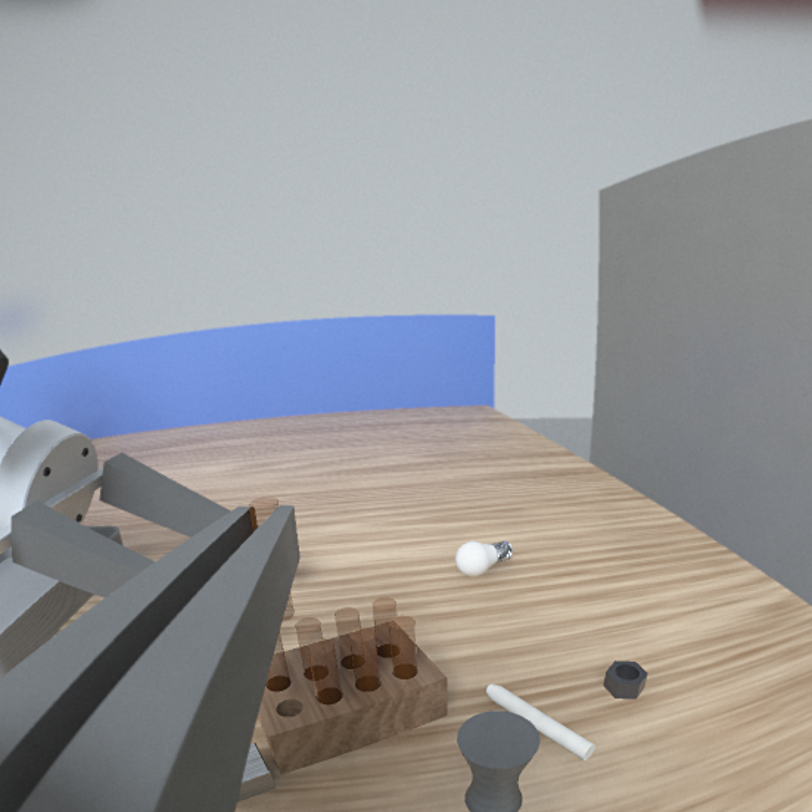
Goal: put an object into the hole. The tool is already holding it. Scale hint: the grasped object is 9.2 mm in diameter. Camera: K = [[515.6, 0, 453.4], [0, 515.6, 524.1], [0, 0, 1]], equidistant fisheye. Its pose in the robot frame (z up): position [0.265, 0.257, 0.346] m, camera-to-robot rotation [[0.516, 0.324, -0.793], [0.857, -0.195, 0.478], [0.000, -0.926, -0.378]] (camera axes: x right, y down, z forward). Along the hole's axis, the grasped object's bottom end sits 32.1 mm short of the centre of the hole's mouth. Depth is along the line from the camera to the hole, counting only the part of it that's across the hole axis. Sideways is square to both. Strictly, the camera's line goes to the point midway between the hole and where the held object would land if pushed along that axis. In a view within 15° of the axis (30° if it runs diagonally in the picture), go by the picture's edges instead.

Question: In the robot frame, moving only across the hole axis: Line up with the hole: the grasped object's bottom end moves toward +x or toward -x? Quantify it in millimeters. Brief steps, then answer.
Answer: Move to the right ≈ -4.0 mm, along [0.14, 0.99, 0.00]
Move further from the camera ≈ -10.5 mm, along [-0.99, 0.14, 0.00]
x: -4.0 × 0.14 + -10.5 × -0.99 = 9.8 mm
Answer: +x, 9.8 mm
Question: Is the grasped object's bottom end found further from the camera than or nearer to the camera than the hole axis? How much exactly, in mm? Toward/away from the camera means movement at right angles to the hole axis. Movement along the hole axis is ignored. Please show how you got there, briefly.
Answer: Tip at (281, 615), hole at (289, 708)
Gap along the axis ≈ 32.1 mm
Pushed straight in, it lands at (296, 688)
Its miss has a component of 18.4 px further from the camera
Scale that way ≈ 1.75 px/mm
Offset = 18.4 / 1.75 = 10.5 mm
Answer: further, 10.5 mm
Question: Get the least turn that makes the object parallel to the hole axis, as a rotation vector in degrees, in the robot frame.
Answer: [0, -1, 0]
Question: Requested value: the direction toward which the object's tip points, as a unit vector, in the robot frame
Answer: [-0.02, 0.00, -1.00]
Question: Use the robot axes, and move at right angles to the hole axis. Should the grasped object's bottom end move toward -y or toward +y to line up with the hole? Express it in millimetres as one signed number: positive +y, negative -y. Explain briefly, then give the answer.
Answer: Move to the right ≈ -4.0 mm, along [0.14, 0.99, 0.00]
Move further from the camera ≈ -10.5 mm, along [-0.99, 0.14, 0.00]
y: -4.0 × 0.99 + -10.5 × 0.14 = -5.4 mm
Answer: -5.4
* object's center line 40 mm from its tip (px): (264, 504)
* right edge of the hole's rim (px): (302, 705)
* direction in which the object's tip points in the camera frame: [-0.01, 0.92, 0.39]
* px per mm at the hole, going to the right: 2.8
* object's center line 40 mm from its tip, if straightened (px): (263, 503)
